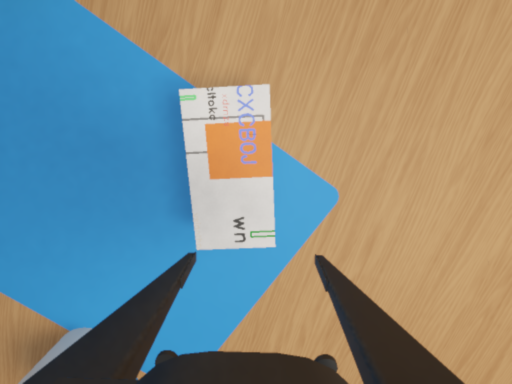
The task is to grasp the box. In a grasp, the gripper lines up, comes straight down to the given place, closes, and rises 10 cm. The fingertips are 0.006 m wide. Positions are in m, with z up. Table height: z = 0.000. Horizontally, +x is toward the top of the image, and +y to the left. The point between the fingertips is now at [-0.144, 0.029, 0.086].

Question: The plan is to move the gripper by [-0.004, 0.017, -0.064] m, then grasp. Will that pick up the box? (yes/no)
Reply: yes

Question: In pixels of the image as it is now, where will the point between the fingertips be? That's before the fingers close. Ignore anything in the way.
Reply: [236, 225]

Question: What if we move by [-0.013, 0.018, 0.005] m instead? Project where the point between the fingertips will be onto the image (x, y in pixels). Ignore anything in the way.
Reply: [224, 281]

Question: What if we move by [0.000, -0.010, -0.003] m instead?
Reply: [272, 255]
